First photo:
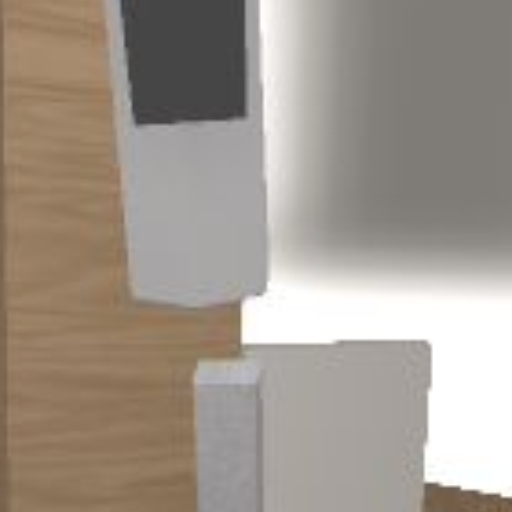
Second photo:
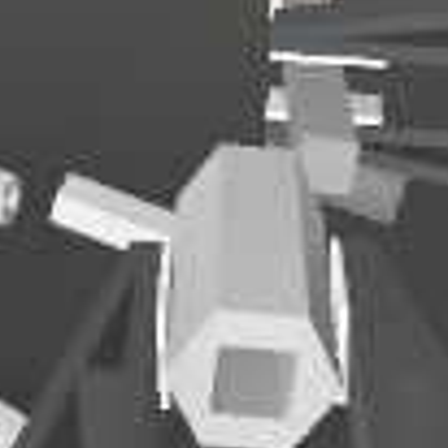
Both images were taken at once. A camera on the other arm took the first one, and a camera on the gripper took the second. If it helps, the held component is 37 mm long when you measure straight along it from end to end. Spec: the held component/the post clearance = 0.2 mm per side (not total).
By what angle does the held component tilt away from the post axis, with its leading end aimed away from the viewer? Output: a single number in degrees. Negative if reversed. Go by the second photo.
-1.4

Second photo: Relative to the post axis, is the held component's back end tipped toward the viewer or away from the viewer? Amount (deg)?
Away, 1.4 degrees

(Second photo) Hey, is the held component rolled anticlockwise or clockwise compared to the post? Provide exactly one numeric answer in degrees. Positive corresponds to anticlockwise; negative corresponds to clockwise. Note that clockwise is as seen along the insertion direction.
+1.9

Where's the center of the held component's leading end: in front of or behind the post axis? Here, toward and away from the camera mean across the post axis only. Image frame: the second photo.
Behind

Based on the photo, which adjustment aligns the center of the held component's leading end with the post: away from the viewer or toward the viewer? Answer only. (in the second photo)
Toward

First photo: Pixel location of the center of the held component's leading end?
x=202, y=286

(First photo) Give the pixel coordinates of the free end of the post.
x=227, y=371

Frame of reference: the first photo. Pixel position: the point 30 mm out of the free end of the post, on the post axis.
x=217, y=44

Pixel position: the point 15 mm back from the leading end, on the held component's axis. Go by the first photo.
x=192, y=132

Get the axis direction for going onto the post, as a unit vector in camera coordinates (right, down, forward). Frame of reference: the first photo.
[0.02, 0.86, 0.50]

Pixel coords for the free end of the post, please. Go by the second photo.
x=326, y=165

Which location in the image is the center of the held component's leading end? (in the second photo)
x=250, y=203

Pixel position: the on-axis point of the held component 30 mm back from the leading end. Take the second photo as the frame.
x=252, y=341

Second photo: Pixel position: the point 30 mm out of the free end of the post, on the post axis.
x=344, y=283

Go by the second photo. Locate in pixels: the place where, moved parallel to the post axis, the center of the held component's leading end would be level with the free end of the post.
x=249, y=182

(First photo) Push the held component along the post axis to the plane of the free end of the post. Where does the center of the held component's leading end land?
x=204, y=343
